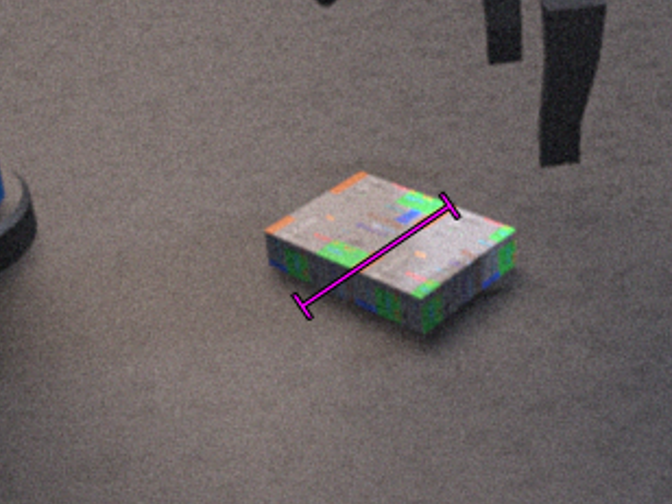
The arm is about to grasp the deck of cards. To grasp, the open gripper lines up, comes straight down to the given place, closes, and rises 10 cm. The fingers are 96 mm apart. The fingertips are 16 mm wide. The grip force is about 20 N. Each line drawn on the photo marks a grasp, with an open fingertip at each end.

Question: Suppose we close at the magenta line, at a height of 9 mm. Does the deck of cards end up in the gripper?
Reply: Yes.
